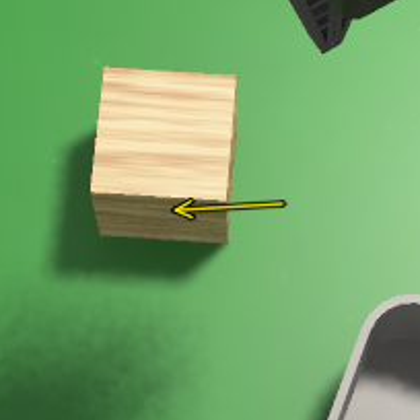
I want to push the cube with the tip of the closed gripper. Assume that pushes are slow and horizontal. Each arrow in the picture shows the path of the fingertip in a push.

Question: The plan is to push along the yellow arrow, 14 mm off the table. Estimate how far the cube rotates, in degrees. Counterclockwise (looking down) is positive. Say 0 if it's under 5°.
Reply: -42
